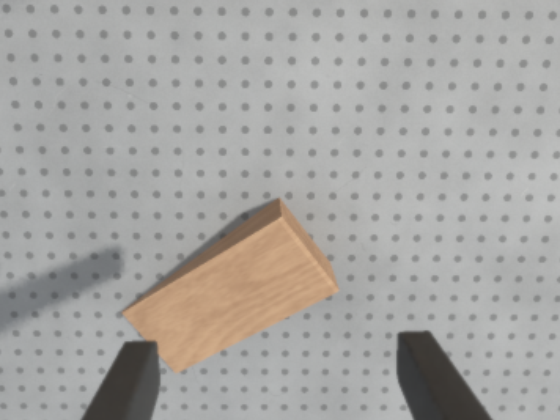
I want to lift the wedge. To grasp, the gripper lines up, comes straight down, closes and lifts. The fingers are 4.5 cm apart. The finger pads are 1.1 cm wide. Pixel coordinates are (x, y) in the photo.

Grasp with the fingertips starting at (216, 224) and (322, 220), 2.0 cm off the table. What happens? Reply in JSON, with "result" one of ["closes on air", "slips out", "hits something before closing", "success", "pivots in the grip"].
{"result": "slips out"}
